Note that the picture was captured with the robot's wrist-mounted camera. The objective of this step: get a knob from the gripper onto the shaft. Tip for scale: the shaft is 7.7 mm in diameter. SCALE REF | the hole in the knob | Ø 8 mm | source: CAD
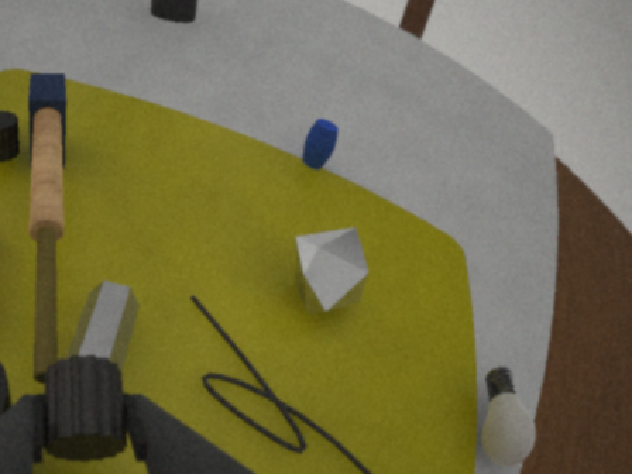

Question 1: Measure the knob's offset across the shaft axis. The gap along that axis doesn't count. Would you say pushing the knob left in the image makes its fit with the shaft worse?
No
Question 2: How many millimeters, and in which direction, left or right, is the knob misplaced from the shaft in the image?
11.5 mm, right
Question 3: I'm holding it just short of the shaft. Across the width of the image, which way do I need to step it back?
To the left.
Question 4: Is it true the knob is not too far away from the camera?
Yes
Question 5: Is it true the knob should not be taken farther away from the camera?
No
